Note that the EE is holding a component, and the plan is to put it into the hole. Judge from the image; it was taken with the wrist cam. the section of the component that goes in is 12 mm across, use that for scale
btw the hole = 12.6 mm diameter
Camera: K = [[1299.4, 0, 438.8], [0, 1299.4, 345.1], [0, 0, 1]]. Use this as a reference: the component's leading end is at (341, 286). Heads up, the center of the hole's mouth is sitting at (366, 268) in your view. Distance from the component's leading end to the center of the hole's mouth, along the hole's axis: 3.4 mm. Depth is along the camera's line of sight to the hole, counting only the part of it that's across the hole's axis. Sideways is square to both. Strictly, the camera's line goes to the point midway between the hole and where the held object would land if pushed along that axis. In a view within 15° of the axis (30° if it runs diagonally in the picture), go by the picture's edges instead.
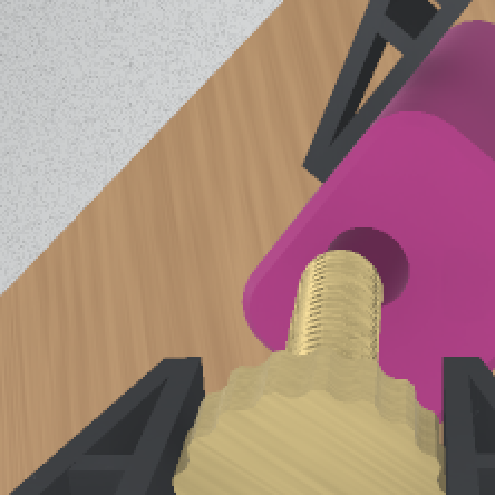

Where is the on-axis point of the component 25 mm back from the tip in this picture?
(330, 366)
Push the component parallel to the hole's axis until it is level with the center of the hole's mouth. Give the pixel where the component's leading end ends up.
(346, 277)
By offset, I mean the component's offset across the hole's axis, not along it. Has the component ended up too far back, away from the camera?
Yes
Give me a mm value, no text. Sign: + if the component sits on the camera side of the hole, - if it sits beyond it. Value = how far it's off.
-3.0
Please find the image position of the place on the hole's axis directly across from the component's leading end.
(361, 277)
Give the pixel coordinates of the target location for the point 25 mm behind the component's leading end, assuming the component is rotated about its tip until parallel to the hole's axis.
(293, 364)
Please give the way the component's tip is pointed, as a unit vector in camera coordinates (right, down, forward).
[-0.01, -0.44, 0.90]
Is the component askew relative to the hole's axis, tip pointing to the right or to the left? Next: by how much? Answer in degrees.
Left, 9 degrees
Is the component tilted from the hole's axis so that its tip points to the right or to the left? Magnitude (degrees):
Left, 9 degrees
